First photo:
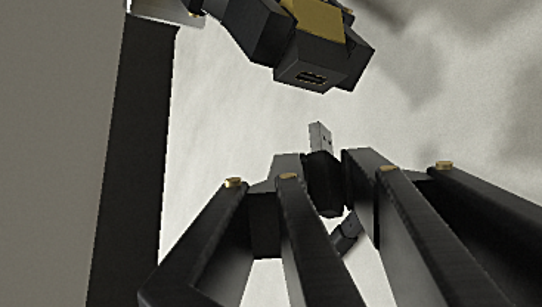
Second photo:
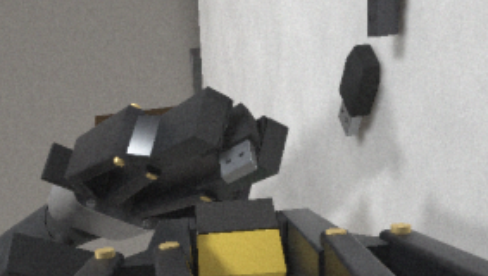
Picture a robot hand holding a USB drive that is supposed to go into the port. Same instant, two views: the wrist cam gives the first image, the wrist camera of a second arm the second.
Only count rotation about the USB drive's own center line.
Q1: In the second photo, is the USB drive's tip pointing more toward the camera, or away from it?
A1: Toward

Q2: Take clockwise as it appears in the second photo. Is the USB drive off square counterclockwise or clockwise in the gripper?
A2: Clockwise

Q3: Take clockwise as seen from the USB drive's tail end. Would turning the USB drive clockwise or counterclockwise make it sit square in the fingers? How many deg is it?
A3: Clockwise, 26 deg

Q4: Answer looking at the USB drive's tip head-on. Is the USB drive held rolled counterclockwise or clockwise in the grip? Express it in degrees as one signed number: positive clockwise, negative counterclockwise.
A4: 26
